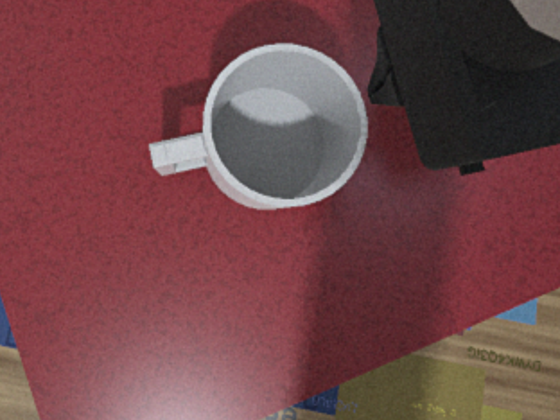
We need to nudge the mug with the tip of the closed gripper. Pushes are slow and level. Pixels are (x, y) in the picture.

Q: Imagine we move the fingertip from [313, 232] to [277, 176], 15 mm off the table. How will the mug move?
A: It slides along with almost no turn.
